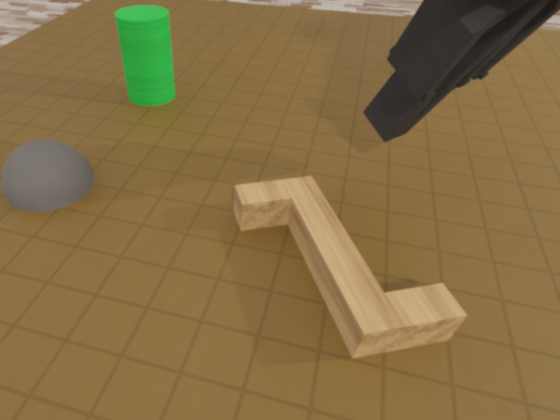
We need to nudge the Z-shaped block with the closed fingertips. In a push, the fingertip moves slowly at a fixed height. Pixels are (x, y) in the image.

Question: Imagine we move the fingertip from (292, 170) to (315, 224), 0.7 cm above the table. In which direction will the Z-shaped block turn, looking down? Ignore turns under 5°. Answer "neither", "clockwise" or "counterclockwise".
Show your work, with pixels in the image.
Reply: In the image, it goes mostly down.
The center of mass is at (328, 253).
The push's line passes through the center of mass.
Pushing down, through the center of mass, slides it with almost no turn.
Answer: neither
